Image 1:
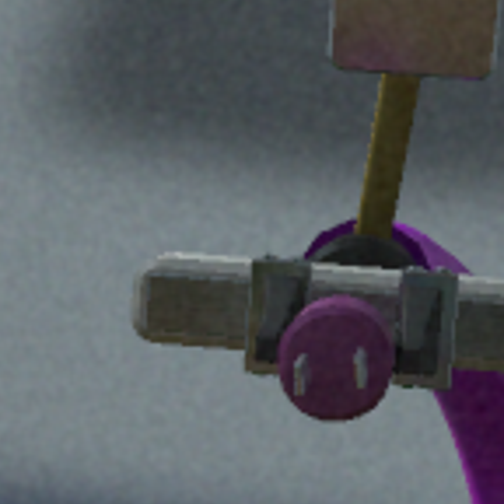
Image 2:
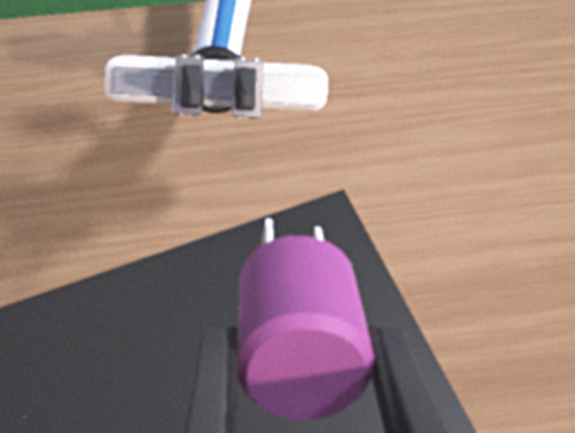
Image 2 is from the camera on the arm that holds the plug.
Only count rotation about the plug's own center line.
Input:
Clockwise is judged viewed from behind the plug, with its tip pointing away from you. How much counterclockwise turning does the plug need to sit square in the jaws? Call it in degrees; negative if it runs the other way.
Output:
10

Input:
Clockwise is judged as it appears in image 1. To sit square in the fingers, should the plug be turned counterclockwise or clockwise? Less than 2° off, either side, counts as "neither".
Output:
clockwise

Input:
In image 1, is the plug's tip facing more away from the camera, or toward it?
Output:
toward
